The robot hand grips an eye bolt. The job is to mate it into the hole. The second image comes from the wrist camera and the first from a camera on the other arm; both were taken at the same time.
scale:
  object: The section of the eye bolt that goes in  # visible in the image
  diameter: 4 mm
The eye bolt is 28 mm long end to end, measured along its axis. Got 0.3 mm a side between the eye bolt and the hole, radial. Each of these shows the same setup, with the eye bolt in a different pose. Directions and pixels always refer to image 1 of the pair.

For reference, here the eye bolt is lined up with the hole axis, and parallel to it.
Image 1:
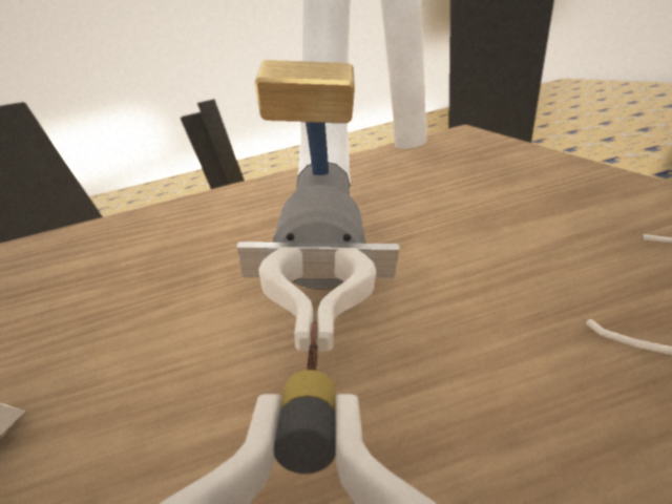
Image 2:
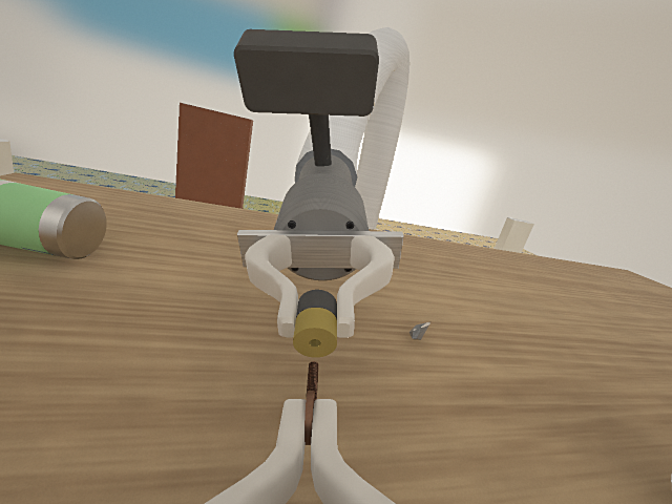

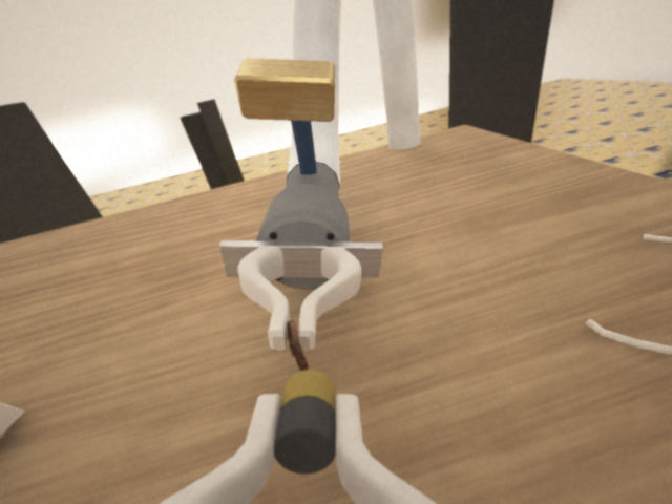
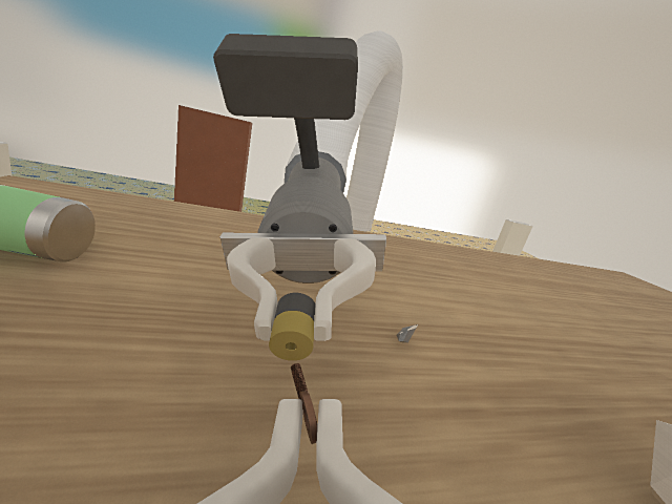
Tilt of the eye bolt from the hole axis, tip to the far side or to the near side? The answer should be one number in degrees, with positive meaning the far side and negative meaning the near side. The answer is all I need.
-2
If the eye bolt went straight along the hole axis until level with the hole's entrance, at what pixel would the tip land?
[301, 387]

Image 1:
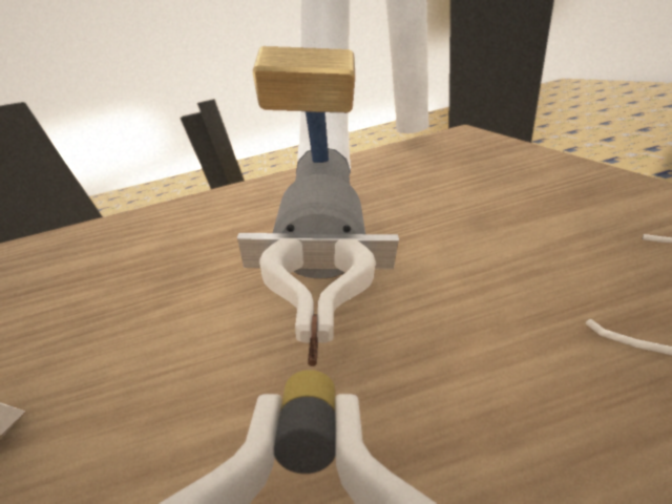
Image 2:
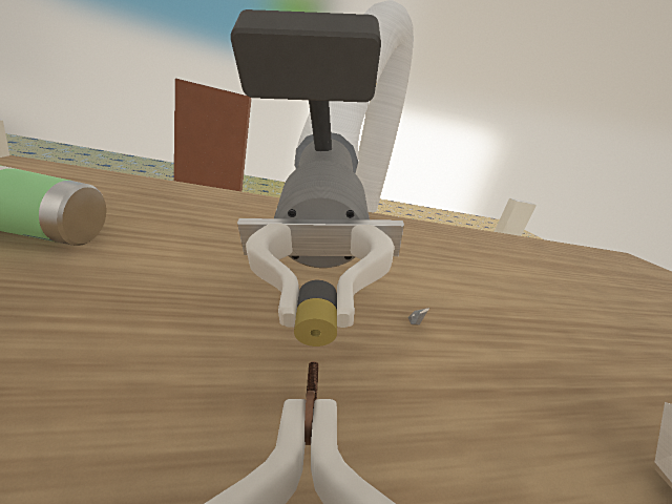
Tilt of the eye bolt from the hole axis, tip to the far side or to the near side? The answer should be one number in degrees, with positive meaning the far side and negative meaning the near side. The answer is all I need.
4
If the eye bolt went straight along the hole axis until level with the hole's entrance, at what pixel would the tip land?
[309, 390]
